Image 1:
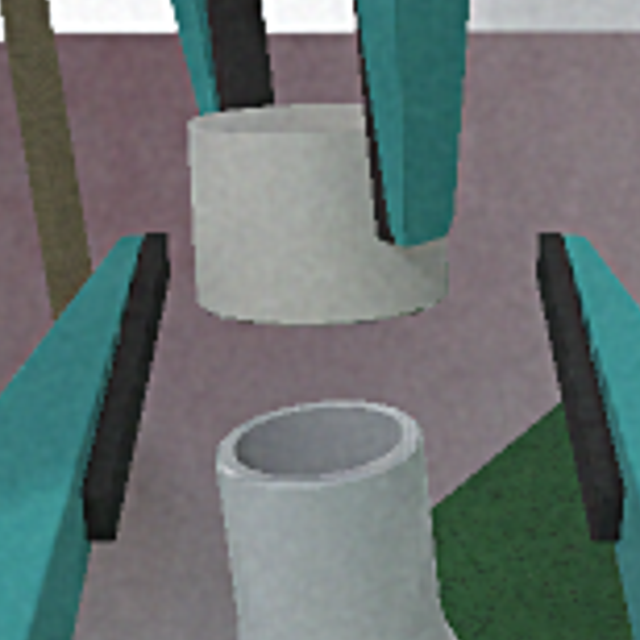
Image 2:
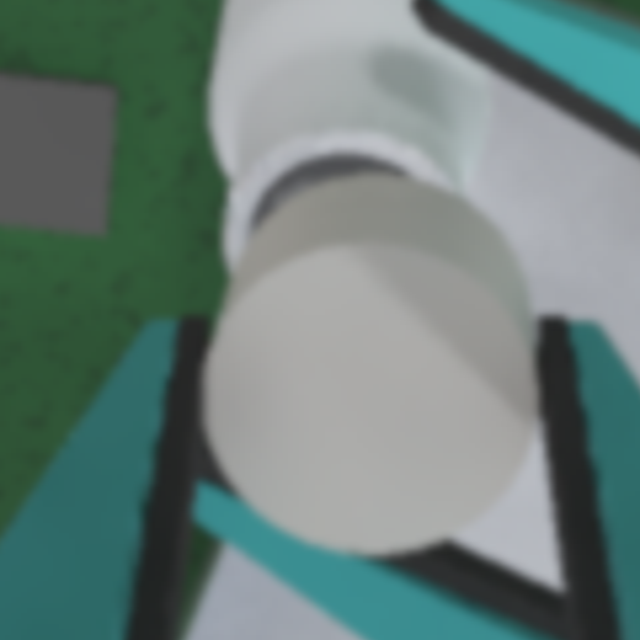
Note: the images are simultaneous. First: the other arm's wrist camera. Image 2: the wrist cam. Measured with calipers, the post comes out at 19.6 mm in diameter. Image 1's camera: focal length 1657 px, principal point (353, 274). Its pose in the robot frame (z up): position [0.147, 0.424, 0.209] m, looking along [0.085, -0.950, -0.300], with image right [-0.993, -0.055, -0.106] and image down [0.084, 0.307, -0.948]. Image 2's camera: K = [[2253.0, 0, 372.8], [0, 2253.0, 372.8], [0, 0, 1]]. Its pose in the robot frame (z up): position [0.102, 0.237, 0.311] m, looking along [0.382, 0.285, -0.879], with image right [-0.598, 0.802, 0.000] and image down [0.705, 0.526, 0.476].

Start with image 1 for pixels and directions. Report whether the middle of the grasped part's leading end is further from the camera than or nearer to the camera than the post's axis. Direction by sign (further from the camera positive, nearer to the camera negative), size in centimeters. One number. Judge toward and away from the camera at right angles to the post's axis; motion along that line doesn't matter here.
-0.18
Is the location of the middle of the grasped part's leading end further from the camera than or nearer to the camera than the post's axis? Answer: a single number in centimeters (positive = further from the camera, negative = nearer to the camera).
-0.18
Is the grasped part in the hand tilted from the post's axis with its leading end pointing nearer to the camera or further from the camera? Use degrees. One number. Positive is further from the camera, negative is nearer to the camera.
-5
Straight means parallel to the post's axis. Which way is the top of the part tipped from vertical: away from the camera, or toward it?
away
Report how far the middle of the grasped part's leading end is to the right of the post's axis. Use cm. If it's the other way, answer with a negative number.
0.20
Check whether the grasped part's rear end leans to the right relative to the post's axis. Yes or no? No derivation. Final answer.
Yes
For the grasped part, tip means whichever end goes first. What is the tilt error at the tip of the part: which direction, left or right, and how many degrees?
Left, 5°
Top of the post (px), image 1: (318, 439)
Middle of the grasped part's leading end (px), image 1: (322, 296)
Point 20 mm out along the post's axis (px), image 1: (293, 236)
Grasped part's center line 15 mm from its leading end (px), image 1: (316, 131)
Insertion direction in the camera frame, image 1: [0.11, 0.95, 0.30]
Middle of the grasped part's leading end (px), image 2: (379, 319)
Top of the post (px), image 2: (346, 245)
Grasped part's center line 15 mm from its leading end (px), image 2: (370, 396)
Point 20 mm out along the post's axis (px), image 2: (343, 363)
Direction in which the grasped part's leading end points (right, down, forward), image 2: [0.04, -0.37, 0.93]
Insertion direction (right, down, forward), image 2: [0.00, -0.48, 0.88]
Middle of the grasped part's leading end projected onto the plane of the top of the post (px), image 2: (378, 236)
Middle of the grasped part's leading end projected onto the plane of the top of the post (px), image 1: (340, 444)
